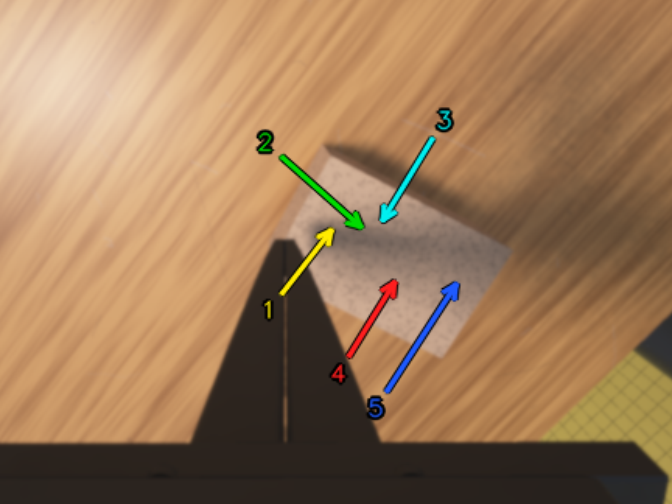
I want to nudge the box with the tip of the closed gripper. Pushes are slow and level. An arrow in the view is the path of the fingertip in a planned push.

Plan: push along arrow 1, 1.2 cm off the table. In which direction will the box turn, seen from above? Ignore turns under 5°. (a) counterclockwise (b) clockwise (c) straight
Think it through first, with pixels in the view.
The push goes from [282, 293] to [331, 230].
In the view, it goes mostly up.
The center of mass is at [378, 244]. Projected to the push's height, it's at [375, 239].
The push's line passes left of the center of mass.
Pushing up, left of the center of mass, turns it clockwise.
Answer: b
